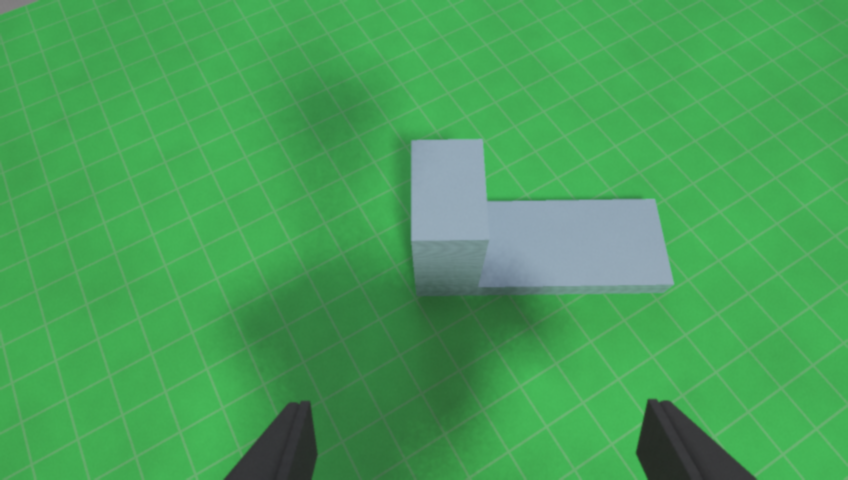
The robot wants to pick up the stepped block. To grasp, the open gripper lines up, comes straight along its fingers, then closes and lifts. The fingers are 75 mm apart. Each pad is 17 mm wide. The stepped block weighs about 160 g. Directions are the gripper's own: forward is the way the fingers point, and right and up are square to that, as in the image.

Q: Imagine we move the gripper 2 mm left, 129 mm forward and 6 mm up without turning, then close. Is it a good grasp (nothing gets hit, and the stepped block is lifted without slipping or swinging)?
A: Yes.
